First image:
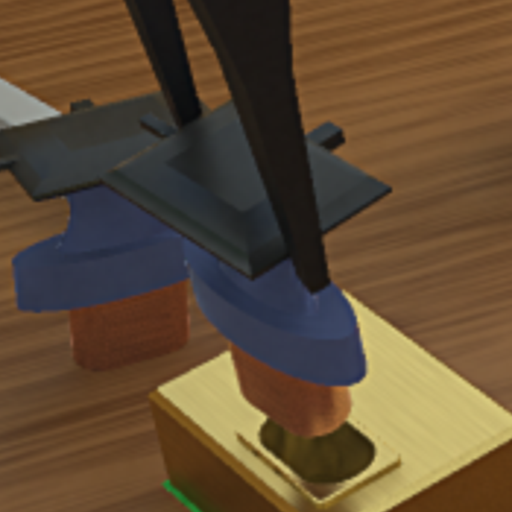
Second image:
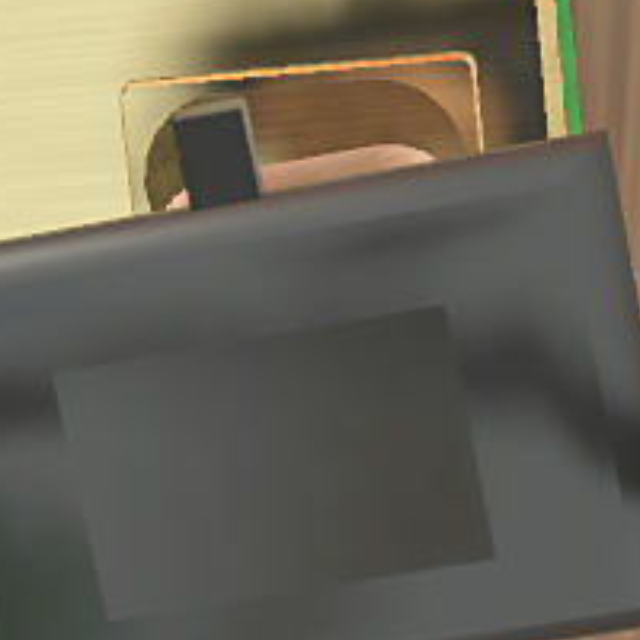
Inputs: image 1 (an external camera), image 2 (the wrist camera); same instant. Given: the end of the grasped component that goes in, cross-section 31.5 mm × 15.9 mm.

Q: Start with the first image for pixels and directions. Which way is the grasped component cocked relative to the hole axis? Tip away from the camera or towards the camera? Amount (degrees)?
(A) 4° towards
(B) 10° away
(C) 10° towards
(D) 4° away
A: D

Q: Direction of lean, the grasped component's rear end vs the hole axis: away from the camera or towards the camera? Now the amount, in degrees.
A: 4° towards

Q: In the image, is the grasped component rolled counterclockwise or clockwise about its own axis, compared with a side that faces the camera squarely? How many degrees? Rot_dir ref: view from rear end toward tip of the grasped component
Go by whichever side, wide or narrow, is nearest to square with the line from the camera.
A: 29° counterclockwise

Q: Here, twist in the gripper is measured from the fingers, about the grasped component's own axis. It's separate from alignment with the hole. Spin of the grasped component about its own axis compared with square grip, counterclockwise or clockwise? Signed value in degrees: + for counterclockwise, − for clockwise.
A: 13

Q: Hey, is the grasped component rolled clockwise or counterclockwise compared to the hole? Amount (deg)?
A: 5° counterclockwise

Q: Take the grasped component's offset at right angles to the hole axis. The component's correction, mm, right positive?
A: 2.3 mm

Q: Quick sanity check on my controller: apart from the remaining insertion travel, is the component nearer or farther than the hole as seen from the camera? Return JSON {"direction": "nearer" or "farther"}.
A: {"direction": "nearer"}

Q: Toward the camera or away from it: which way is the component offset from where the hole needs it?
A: Toward
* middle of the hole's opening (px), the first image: [316, 443]
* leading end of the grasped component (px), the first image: [296, 400]
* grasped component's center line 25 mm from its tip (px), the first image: [275, 313]
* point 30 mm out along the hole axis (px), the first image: [292, 335]
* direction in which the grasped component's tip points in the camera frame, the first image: [0.11, 0.85, 0.51]
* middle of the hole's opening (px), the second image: [304, 173]
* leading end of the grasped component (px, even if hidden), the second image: [311, 234]
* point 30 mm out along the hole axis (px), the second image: [271, 235]
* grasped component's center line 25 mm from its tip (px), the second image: [299, 305]
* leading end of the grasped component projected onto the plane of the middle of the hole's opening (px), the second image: [325, 203]
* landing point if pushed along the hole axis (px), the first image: [308, 453]
